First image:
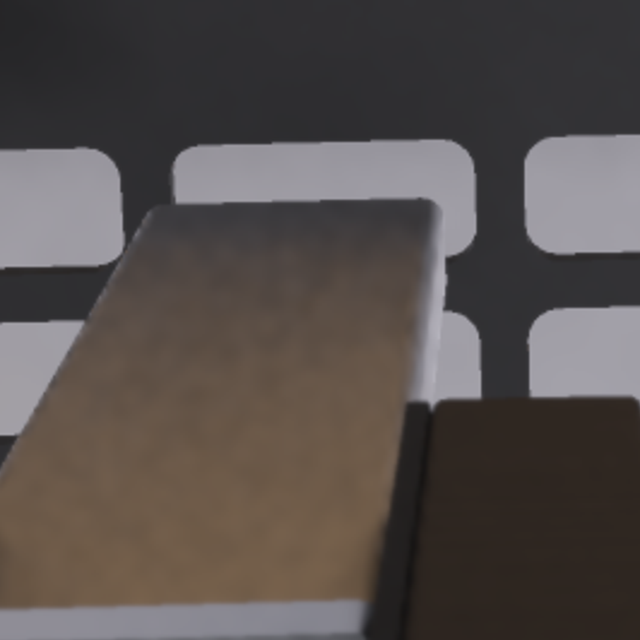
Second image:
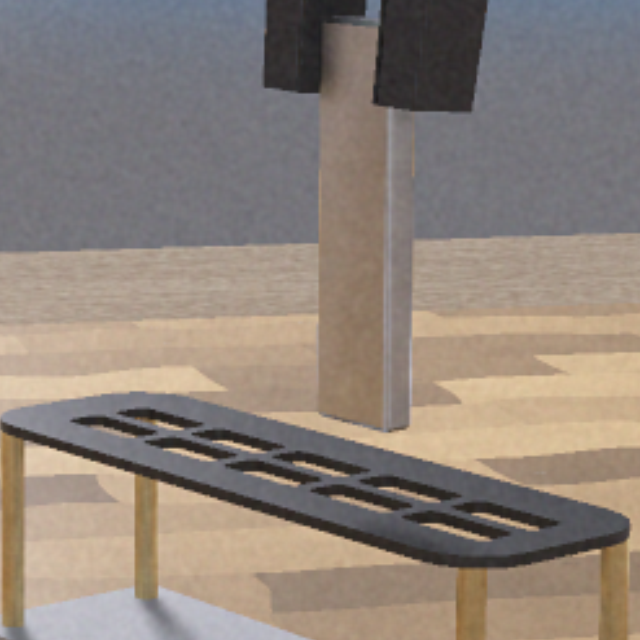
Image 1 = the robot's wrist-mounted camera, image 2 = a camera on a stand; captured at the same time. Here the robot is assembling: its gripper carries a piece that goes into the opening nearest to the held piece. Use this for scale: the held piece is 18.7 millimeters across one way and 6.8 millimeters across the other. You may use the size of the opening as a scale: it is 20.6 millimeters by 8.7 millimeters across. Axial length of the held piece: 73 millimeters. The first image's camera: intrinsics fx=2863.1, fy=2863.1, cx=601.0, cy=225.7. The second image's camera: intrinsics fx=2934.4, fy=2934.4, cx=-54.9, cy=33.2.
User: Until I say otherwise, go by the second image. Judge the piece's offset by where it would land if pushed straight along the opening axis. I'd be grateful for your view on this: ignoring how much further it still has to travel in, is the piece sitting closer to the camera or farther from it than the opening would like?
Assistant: closer
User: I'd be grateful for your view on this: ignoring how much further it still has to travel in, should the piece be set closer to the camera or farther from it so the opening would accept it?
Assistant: farther
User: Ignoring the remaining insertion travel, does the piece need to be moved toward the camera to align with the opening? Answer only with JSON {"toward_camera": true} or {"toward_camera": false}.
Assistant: {"toward_camera": false}
